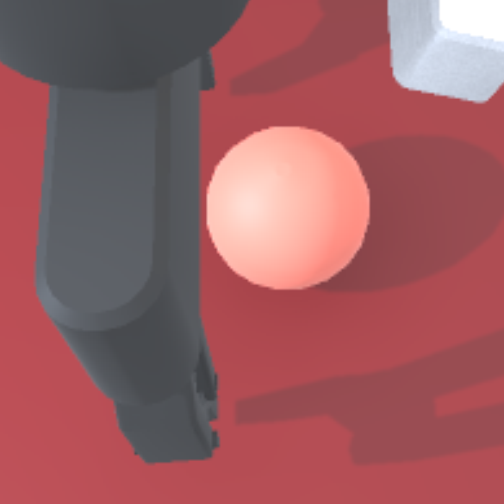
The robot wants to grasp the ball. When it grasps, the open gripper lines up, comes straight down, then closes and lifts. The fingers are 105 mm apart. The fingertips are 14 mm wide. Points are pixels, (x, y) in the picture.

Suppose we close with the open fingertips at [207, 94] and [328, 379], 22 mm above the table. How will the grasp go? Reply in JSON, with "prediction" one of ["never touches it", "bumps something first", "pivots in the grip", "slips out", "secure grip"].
{"prediction": "secure grip"}
